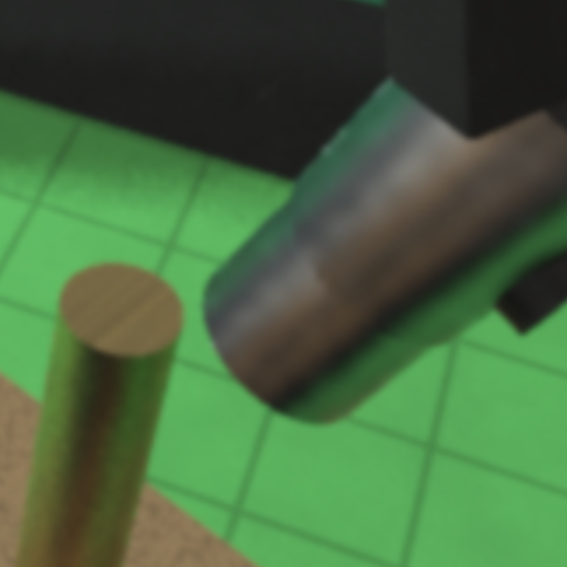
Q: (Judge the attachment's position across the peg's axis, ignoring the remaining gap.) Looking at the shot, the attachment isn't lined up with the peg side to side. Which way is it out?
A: Right

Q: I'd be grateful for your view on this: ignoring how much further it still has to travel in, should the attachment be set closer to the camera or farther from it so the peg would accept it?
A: farther

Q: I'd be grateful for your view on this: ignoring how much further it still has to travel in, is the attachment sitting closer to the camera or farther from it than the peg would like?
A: closer

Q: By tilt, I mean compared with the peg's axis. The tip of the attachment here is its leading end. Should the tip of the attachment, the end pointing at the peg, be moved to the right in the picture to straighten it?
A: Yes

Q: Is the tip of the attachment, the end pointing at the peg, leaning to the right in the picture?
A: No
